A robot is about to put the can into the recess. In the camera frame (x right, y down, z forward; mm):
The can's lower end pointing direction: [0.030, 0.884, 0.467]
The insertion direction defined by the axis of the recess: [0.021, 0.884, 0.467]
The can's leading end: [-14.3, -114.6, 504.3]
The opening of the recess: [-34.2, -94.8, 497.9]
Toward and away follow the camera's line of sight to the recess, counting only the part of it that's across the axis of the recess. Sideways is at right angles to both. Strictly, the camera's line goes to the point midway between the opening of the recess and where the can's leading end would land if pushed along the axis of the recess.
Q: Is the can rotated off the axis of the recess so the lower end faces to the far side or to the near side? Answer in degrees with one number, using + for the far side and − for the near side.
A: 0
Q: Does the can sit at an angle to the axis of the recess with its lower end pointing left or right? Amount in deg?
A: Right, 1°
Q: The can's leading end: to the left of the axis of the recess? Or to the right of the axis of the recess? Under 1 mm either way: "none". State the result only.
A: Right
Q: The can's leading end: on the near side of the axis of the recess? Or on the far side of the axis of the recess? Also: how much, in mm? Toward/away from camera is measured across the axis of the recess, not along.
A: Far side, 13.8 mm
